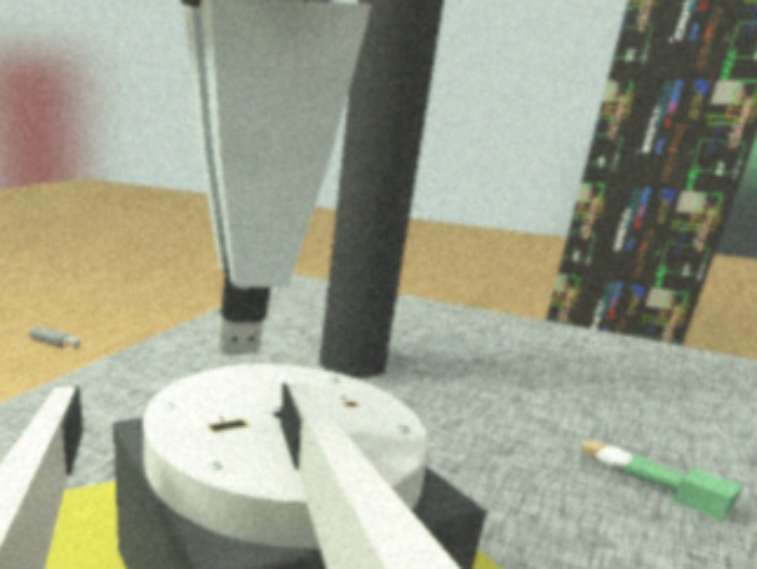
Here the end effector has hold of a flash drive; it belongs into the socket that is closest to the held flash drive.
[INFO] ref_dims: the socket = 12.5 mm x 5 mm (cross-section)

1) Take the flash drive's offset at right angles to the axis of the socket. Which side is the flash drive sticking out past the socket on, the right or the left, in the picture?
right
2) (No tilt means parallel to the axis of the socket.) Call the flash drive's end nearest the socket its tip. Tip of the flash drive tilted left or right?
Left
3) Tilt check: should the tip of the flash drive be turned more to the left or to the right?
right
